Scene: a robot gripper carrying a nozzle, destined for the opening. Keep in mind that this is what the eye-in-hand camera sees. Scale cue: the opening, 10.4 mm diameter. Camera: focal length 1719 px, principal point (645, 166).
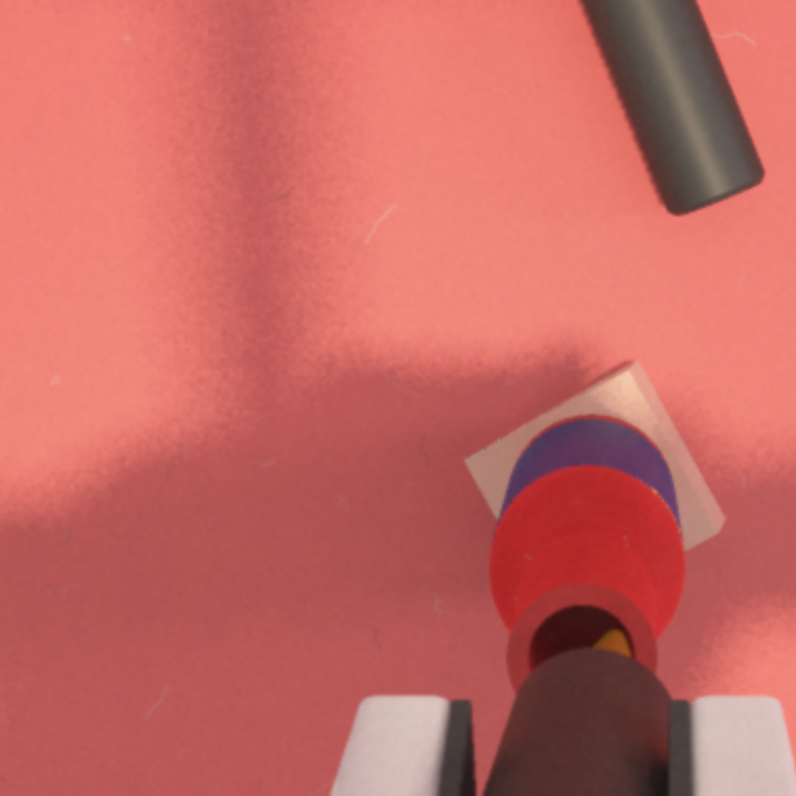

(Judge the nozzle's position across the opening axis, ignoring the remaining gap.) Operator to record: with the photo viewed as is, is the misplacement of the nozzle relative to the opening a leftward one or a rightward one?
Rightward
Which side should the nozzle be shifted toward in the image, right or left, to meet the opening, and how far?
Left, 3.1 mm
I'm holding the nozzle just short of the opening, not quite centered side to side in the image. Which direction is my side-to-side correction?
Leftward.
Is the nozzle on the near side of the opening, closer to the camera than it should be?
Yes
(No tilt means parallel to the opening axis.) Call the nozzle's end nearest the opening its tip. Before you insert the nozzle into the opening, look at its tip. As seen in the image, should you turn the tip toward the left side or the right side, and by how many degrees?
The left side, 5 degrees
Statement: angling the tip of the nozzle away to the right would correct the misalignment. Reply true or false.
false
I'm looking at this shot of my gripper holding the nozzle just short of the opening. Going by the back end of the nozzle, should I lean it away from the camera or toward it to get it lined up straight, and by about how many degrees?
Toward the camera, 6°
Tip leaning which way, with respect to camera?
Toward the camera.
